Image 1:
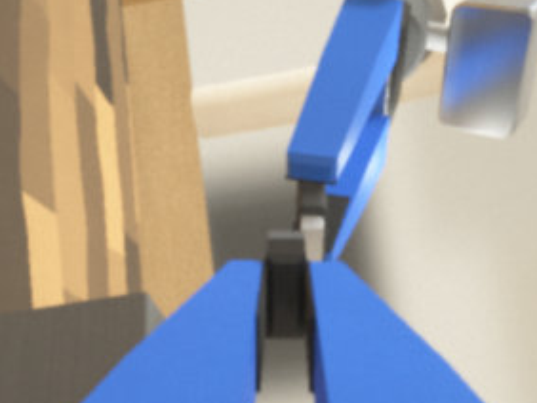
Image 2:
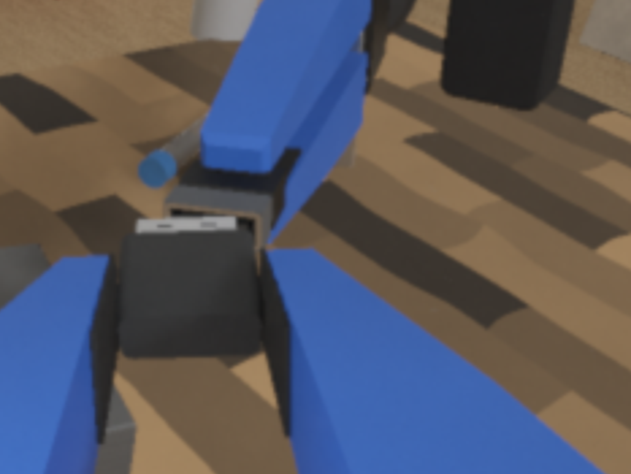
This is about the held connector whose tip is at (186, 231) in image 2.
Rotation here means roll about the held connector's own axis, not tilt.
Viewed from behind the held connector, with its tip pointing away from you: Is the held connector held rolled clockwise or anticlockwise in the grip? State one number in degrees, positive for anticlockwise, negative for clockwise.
0

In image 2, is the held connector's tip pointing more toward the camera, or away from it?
away
